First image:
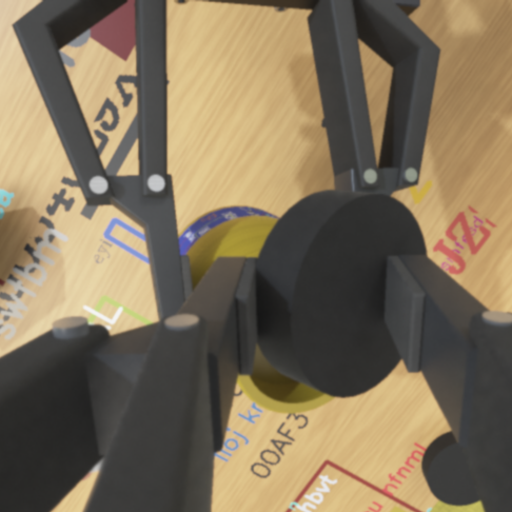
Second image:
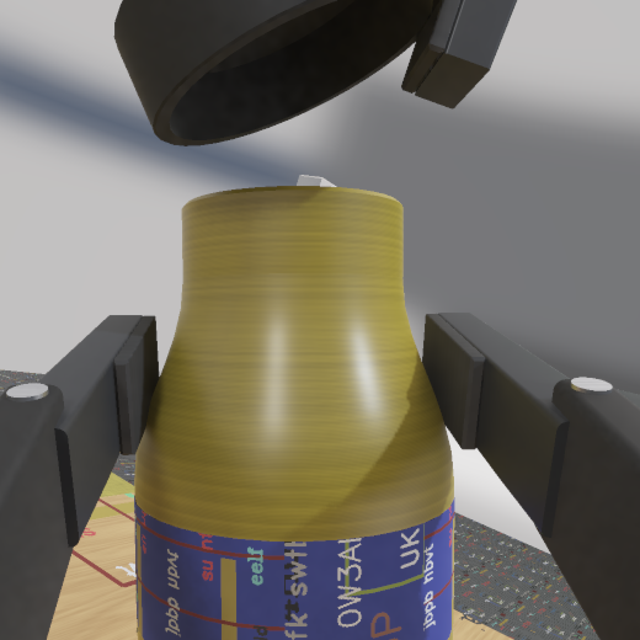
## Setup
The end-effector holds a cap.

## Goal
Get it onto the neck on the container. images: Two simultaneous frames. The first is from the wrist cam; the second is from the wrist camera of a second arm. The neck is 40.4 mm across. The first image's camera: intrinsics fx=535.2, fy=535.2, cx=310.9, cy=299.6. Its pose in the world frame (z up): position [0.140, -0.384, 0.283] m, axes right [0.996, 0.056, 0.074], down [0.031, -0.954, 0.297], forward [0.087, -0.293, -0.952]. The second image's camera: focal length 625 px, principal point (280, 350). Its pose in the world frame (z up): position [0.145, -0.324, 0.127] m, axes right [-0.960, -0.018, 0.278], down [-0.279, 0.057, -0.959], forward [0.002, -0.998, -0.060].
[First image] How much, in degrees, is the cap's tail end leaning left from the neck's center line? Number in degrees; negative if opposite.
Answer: -23
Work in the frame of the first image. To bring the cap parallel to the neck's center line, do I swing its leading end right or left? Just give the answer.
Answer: right
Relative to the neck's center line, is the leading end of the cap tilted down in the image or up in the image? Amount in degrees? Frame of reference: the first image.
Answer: 1 degree down
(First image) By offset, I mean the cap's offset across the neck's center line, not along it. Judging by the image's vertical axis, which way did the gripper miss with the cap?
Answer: Up
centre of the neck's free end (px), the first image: (303, 349)
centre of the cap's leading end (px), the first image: (325, 287)
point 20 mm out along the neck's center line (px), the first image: (331, 380)
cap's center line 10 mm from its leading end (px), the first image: (357, 295)
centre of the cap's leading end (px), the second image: (299, 74)
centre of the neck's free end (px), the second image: (291, 207)
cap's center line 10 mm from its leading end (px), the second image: (272, 9)
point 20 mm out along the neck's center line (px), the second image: (291, 96)
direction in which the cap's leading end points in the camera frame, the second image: [0.39, 0.91, 0.09]
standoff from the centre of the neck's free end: 16 mm
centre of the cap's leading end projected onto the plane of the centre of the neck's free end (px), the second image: (299, 181)
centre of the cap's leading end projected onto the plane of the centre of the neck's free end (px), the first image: (303, 271)
